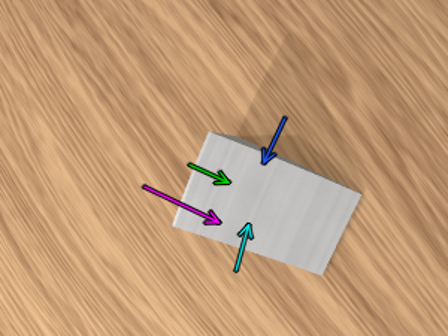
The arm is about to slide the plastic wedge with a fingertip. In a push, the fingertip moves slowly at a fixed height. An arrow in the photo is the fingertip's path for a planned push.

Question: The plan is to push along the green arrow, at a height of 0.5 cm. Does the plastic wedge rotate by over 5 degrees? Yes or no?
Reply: No
